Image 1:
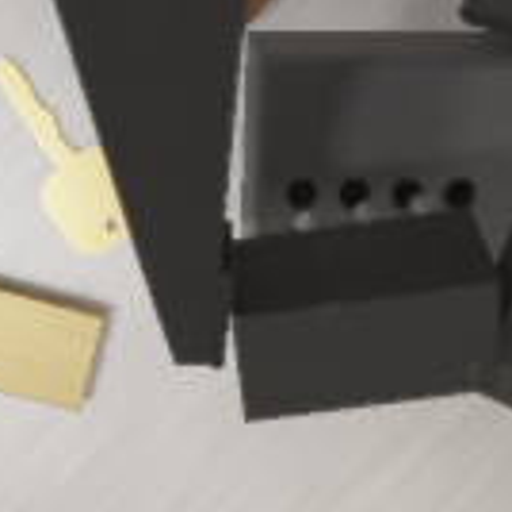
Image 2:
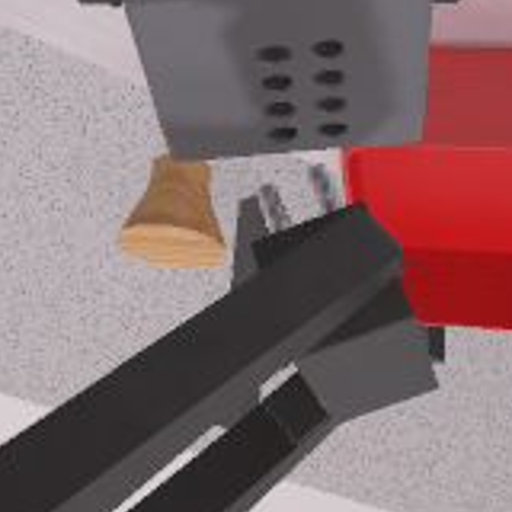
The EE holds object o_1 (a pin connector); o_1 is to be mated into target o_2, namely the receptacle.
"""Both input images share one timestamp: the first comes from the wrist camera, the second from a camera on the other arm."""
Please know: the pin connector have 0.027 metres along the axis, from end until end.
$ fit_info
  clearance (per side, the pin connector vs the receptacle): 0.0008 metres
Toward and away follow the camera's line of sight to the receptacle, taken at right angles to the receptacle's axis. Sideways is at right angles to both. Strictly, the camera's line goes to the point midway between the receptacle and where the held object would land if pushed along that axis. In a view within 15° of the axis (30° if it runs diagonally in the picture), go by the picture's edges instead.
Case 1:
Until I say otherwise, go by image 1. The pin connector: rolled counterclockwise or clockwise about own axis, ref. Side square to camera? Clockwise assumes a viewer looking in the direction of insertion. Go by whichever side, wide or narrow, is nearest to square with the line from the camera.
Clockwise
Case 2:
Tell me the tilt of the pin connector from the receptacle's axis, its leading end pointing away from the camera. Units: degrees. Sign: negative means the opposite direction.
-13
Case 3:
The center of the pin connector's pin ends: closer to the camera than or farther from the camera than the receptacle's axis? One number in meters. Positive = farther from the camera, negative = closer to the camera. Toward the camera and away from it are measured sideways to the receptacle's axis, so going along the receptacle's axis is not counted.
-0.0059
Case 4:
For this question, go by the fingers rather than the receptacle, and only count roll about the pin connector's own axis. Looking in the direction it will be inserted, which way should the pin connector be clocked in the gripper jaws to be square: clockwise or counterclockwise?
Clockwise
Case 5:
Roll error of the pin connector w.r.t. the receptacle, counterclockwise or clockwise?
Counterclockwise
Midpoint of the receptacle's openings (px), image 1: [379, 220]
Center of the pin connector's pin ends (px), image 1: [337, 241]
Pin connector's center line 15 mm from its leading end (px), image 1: [353, 300]
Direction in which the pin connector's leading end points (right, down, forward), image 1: [-0.03, -0.64, 0.77]
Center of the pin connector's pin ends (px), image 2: [306, 212]
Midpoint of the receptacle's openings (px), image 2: [304, 95]
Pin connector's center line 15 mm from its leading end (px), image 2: [340, 298]
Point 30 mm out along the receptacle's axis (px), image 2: [324, 273]
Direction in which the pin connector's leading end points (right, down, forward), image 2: [-0.22, -0.76, 0.61]
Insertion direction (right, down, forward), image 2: [0.01, -0.82, 0.57]
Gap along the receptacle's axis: 0.0159 m
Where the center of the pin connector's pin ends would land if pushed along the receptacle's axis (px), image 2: [297, 124]
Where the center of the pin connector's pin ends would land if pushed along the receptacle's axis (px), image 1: [322, 210]
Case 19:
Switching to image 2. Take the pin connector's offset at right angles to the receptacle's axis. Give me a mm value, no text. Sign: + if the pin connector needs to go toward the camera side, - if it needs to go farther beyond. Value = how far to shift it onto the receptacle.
8.9
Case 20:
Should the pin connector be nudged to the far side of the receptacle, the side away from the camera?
No
